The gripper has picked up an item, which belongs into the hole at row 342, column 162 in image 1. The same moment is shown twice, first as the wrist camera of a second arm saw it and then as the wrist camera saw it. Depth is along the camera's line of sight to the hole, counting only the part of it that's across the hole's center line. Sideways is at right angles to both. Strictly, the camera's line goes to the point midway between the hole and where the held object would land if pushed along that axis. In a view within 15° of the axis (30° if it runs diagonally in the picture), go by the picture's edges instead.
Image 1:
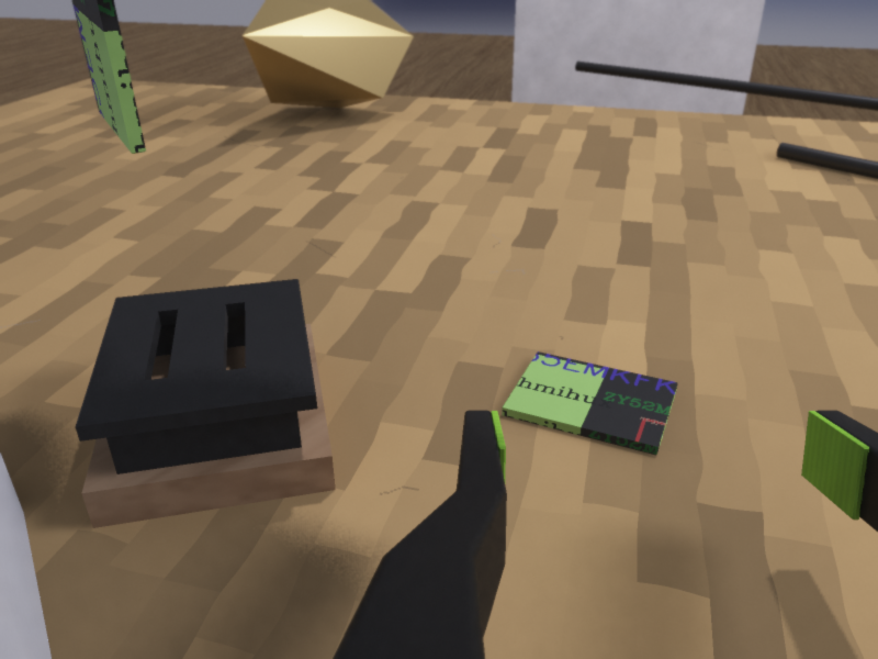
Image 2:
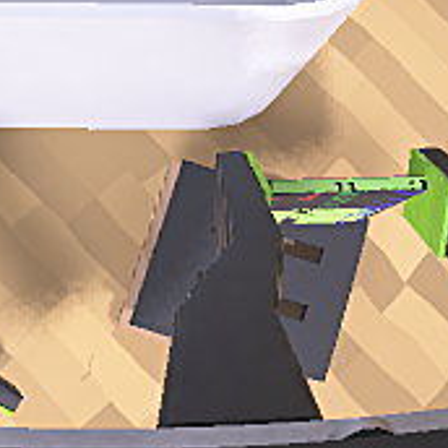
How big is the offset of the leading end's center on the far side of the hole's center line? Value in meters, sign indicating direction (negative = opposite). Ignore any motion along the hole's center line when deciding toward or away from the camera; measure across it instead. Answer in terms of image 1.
-0.0055
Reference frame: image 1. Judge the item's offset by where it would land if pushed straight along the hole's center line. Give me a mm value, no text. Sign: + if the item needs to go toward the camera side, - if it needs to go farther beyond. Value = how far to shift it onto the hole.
-5.5
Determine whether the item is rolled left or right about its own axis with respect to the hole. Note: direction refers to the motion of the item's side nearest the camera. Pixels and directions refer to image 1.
Right
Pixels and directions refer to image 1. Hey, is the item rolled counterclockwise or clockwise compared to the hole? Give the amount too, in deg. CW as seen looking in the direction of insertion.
Counterclockwise, 19 degrees
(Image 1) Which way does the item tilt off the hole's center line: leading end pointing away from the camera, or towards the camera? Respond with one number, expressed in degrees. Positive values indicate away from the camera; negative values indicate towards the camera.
+2
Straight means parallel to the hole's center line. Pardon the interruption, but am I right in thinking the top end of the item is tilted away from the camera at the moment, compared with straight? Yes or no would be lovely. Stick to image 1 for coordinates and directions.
No
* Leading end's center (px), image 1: [121, 131]
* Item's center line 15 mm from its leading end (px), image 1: [97, 29]
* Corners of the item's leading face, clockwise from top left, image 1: [99, 113], [112, 111], [146, 152], [131, 154]
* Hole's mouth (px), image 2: [268, 239]
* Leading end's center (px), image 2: [294, 217]
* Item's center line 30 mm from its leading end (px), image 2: [342, 187]
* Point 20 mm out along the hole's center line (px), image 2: [292, 230]
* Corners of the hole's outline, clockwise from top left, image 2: [217, 214], [324, 248], [319, 264], [211, 230]
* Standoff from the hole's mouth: 0.0414 m
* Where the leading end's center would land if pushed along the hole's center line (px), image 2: [244, 240]
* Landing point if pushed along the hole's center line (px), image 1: [170, 355]
